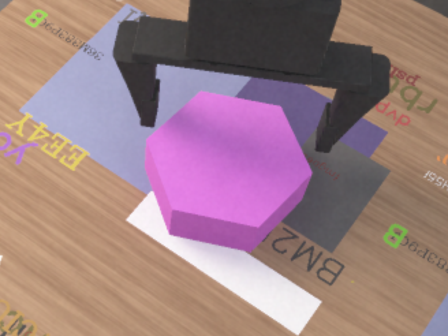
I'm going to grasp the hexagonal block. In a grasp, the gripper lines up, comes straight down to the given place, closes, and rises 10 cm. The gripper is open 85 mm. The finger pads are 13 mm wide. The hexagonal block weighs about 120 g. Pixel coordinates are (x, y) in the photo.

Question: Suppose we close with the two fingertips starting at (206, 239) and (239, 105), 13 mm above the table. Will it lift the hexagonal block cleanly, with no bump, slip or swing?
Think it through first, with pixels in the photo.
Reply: Way in: clear.
The fingers overlap it by 14 mm from their tips.
Width at the pads: 73 mm
Once gripped, the pads press on it head-on.
Weight: about 120 g
Center of mass: (225, 170), 1 mm horizontally from the middle of where it's gripped
The pads can hold that.
Answer: Yes.
